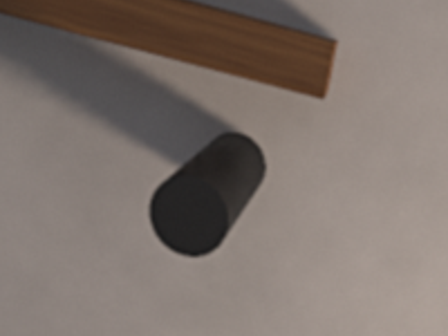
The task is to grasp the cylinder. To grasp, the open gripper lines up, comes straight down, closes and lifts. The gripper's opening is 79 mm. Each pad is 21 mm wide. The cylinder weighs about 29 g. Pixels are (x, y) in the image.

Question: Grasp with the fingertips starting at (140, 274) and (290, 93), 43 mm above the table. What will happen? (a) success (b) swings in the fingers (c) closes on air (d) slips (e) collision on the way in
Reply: a
